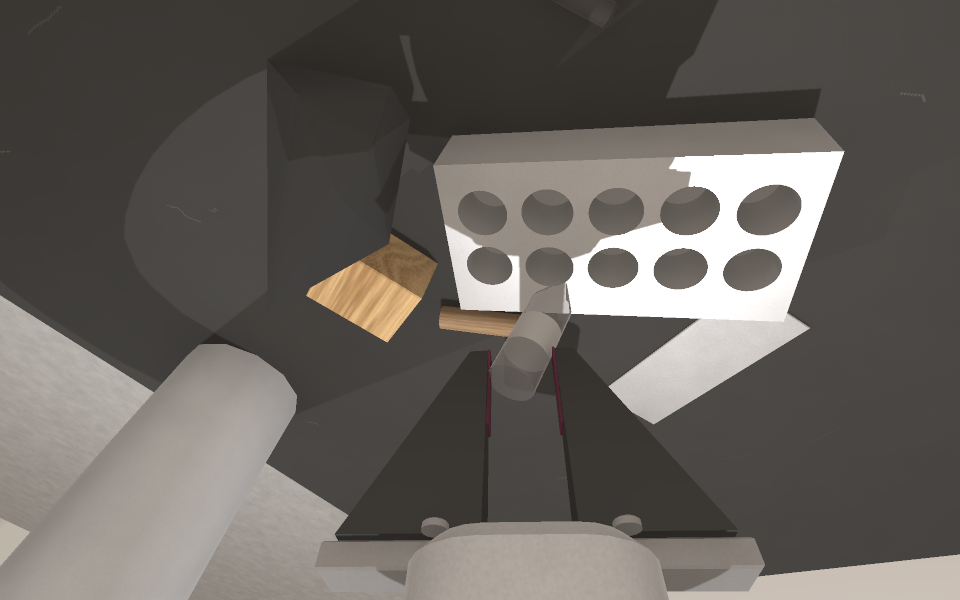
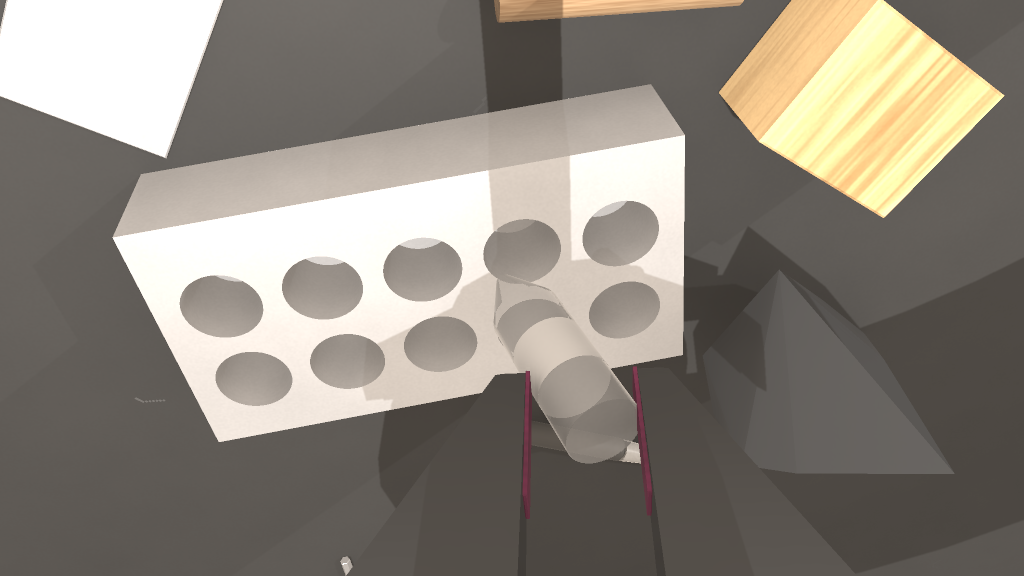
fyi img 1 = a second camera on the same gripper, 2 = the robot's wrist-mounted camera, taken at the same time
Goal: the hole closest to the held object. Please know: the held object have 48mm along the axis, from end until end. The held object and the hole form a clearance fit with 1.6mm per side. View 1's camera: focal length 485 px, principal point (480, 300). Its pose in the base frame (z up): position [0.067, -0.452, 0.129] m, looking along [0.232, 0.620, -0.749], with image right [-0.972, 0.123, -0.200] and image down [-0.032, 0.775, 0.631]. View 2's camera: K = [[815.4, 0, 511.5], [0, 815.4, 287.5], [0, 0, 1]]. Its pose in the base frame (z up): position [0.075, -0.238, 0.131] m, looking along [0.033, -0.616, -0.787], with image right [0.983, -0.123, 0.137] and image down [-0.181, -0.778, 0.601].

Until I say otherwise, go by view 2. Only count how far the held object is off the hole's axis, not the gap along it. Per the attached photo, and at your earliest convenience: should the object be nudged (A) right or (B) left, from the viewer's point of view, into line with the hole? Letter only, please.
A
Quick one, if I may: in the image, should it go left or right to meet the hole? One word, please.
right
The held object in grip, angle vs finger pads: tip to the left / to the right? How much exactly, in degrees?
left, 23.3 deg
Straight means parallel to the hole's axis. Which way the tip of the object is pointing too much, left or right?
It points too much to the left.
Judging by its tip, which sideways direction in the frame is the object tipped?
Left
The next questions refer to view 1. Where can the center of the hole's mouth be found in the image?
(549, 267)
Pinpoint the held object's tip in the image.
(562, 284)
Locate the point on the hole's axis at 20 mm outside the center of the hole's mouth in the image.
(543, 301)
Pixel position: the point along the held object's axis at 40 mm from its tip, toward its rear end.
(521, 363)
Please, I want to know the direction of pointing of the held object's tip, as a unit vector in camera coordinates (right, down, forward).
[0.42, -0.61, 0.67]
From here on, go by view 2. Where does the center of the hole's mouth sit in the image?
(522, 252)
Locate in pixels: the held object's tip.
(504, 281)
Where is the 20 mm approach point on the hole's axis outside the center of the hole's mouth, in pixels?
(536, 307)
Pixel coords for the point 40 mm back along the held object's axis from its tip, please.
(583, 400)
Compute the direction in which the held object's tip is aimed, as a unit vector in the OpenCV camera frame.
[-0.36, -0.54, 0.76]
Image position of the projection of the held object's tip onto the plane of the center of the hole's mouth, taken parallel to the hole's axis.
(498, 255)
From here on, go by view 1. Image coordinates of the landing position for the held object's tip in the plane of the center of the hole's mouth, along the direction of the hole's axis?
(564, 268)
